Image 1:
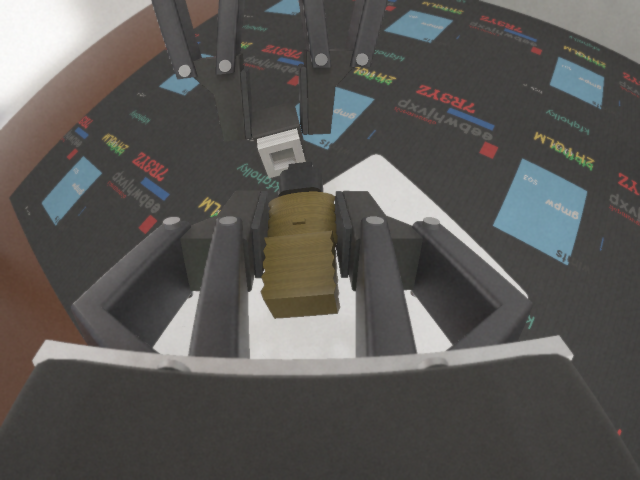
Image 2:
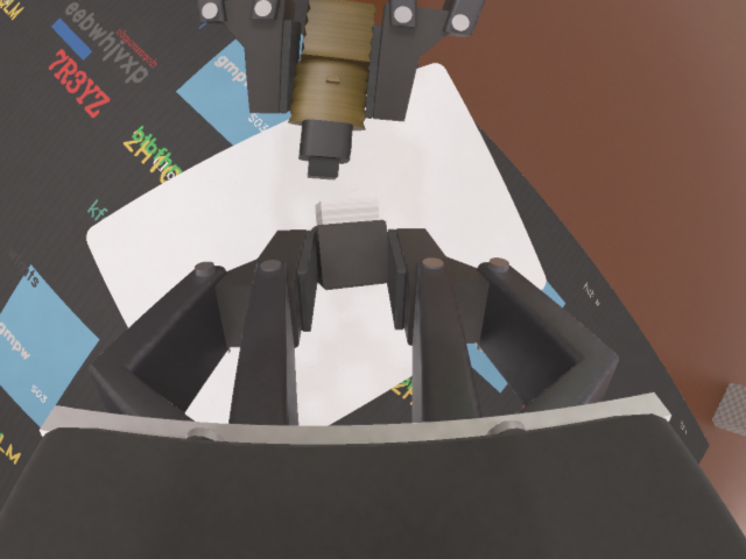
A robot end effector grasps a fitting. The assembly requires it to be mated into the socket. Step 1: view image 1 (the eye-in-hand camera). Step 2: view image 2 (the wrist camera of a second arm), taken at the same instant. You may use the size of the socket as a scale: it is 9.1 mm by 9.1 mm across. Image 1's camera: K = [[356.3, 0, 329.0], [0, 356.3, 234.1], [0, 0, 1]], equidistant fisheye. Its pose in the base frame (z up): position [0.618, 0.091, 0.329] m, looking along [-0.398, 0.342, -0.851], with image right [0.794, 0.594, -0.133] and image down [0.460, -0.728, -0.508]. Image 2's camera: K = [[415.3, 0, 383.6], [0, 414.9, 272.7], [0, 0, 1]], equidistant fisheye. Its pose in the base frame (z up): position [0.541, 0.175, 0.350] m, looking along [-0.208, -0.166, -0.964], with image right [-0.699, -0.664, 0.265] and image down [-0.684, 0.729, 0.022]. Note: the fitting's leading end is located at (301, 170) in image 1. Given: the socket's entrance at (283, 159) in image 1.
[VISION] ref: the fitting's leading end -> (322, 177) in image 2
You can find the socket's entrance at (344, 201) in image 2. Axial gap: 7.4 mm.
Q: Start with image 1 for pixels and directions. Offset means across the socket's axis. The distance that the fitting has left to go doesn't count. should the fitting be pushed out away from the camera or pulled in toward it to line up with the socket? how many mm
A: pulled in toward the camera, 1 mm
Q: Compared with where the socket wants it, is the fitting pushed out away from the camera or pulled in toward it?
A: Pushed out
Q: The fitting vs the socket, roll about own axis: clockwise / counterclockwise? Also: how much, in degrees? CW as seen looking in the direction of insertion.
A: Clockwise, 2°
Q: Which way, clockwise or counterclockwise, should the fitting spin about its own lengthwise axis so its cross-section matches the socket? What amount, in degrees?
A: Counterclockwise, 2°
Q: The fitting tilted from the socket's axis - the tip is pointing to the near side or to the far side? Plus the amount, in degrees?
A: Far side, 2°
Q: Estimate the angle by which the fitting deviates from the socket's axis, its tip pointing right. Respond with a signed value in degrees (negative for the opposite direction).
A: 9
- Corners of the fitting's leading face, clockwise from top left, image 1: (289, 163), (311, 161), (314, 177), (293, 179)
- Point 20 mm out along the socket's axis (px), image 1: (290, 197)
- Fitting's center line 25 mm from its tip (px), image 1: (301, 222)
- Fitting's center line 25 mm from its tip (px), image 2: (330, 95)
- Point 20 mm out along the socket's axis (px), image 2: (339, 134)
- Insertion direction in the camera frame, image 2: [0.08, 0.99, 0.11]
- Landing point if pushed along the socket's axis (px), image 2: (323, 203)
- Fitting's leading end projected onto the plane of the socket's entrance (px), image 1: (298, 157)
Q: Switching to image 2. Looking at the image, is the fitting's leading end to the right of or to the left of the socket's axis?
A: Left
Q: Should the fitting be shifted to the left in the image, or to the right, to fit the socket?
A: It should be shifted to the right.
